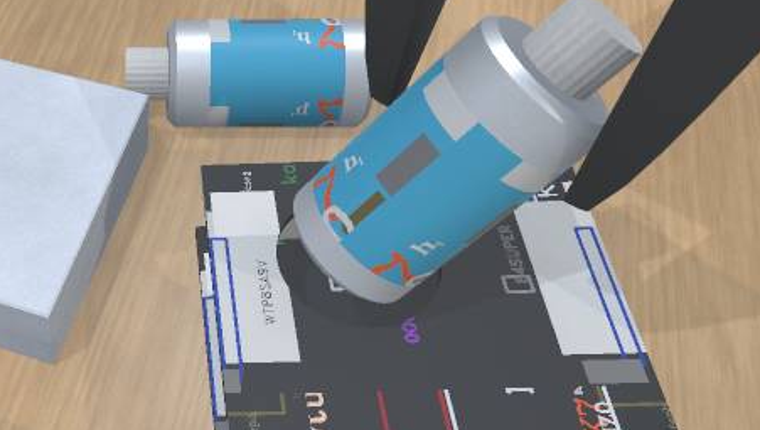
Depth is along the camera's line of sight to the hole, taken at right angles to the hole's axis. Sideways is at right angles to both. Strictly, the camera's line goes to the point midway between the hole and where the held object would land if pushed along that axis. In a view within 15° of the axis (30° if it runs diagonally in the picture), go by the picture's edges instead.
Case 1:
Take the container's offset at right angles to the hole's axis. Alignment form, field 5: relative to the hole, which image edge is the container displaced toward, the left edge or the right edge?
Left edge
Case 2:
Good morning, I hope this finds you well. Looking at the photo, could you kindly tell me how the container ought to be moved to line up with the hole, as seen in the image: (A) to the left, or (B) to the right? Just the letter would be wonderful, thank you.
B
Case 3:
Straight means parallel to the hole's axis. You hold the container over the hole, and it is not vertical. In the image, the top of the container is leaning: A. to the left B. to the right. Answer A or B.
B
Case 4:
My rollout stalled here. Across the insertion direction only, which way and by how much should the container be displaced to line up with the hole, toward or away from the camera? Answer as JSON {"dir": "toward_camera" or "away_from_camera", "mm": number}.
{"dir": "away_from_camera", "mm": 9.9}
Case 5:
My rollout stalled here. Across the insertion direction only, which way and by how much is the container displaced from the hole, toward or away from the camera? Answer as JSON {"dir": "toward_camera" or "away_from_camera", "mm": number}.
{"dir": "toward_camera", "mm": 9.9}
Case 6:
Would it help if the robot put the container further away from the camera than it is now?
Yes
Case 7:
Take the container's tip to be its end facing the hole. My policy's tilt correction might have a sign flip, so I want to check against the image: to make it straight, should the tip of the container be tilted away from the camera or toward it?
The tip should be tilted away from the camera.
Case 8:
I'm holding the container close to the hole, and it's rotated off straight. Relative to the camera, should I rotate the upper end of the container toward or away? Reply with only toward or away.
toward
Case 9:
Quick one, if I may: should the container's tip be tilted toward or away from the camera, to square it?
Away
